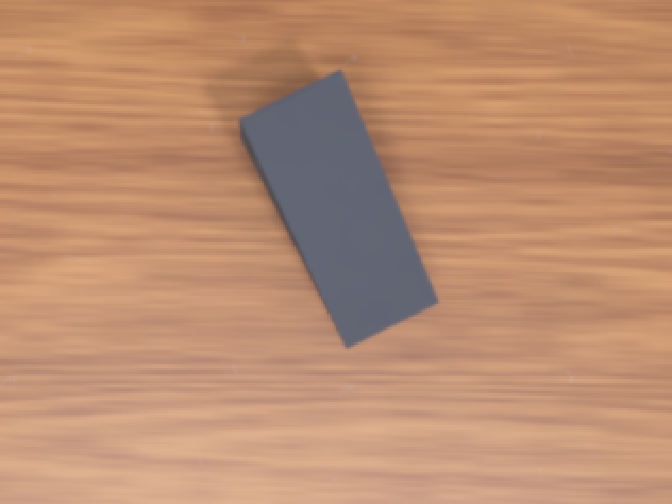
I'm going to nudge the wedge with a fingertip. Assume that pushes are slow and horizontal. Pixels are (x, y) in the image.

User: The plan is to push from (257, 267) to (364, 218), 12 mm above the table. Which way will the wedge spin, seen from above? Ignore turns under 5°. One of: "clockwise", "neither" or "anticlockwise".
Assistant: anticlockwise
